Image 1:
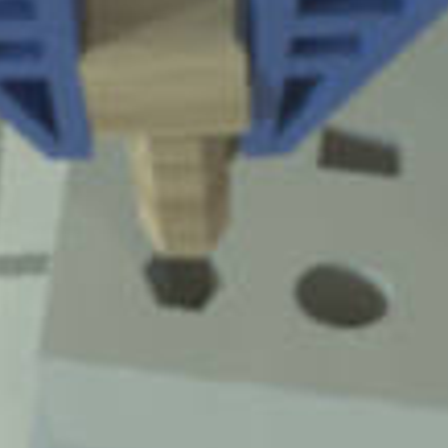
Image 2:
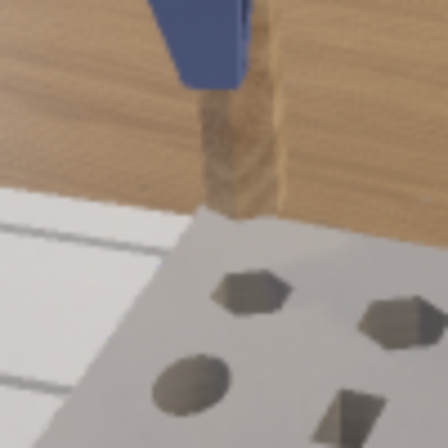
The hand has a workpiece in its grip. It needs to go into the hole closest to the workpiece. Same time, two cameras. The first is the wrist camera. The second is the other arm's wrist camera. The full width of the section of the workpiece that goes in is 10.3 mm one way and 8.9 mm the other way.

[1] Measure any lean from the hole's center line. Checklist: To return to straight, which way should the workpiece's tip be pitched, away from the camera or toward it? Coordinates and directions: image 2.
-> The tip should be pitched 4° away from the camera.
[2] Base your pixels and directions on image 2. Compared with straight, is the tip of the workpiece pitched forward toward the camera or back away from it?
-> The tip is pitched forward toward the camera.
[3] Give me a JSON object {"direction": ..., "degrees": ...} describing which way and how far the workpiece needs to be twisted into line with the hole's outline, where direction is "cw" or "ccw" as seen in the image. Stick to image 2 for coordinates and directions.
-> {"direction": "cw", "degrees": 8}
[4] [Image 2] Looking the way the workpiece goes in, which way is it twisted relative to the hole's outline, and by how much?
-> Counterclockwise, 8°
